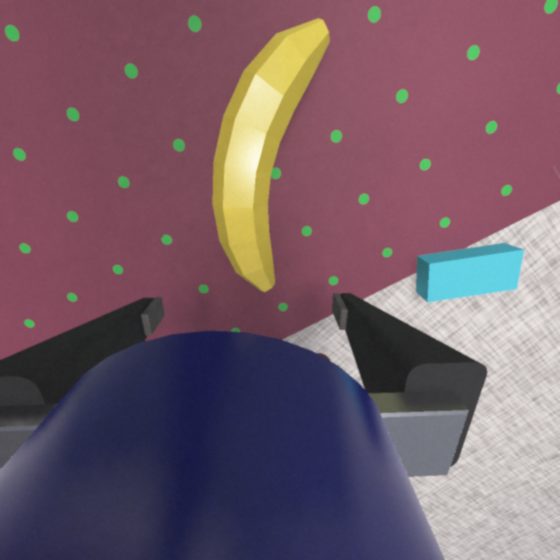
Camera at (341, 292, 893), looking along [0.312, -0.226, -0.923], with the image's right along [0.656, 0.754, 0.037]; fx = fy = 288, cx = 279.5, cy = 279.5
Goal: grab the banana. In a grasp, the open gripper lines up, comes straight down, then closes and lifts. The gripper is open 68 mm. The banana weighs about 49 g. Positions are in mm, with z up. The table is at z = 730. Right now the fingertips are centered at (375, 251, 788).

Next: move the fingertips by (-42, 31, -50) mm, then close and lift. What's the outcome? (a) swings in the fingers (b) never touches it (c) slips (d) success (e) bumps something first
d

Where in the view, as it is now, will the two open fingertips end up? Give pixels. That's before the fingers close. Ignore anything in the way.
(171, 164) and (310, 162)

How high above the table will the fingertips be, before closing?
9 mm

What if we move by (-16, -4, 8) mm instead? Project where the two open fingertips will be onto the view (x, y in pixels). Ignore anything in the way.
(114, 293) and (302, 289)

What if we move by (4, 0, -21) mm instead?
(185, 290) and (328, 287)

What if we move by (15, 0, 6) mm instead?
(188, 338) and (357, 333)
